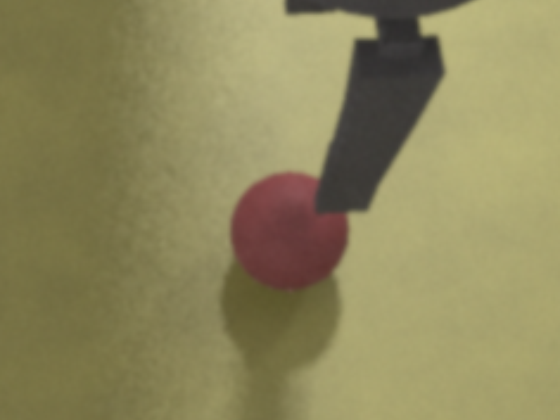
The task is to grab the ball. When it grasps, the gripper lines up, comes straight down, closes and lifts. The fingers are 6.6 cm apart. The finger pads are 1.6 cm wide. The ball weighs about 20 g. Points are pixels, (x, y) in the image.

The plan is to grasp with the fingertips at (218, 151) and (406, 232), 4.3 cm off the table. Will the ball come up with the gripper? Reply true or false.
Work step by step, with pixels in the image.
Way in: clear.
Between the pads: nothing. They close 0.4 cm short of it.
Answer: false
